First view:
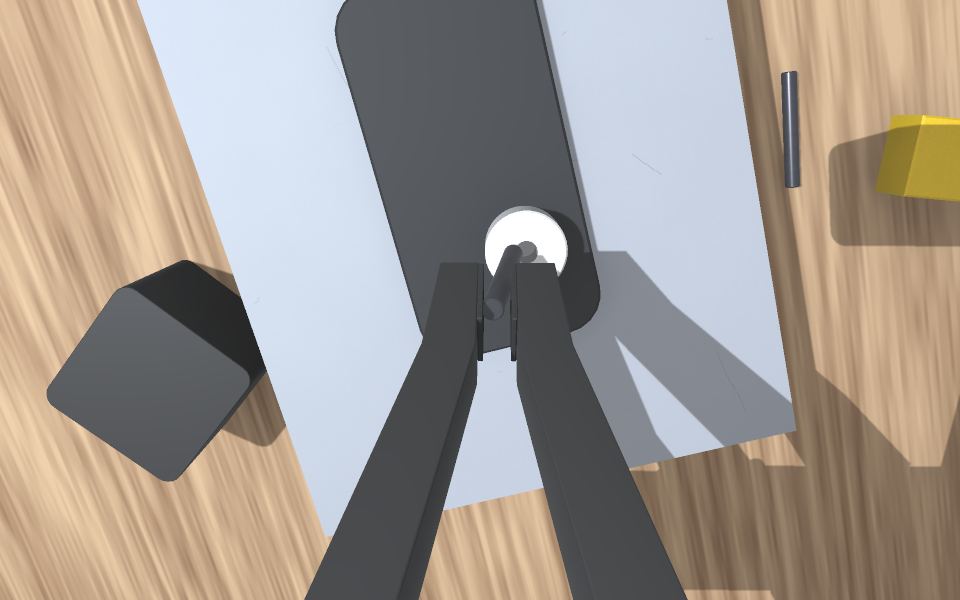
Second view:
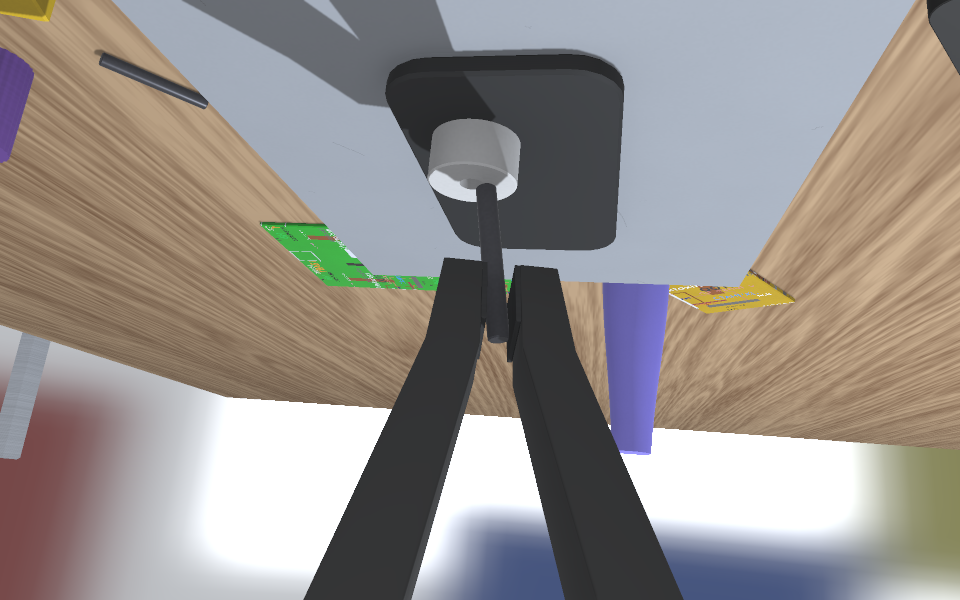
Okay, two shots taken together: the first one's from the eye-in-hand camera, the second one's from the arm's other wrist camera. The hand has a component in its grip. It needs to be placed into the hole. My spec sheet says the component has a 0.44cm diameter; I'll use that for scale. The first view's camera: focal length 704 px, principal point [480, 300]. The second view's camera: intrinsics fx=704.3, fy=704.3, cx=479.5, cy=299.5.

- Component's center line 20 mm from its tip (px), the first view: [502, 283]
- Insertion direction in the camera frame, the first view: [0.01, -0.25, 0.97]
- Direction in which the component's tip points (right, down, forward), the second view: [-0.07, -0.92, 0.39]
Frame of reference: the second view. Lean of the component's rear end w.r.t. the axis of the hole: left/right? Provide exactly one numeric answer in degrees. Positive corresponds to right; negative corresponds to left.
9
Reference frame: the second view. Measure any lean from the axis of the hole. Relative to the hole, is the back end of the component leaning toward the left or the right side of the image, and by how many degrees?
Toward the right side, 9 degrees
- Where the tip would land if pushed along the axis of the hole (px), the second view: [486, 185]
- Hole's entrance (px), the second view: [472, 184]
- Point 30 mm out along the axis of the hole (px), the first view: [534, 280]
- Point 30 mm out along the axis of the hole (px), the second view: [458, 319]
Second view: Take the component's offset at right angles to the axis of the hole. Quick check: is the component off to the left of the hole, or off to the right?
It's off to the right.
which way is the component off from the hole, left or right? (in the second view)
right
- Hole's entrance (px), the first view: [526, 252]
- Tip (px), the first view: [513, 253]
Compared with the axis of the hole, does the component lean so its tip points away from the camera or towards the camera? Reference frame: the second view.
Away
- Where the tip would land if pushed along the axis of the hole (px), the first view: [513, 252]
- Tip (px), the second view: [485, 187]
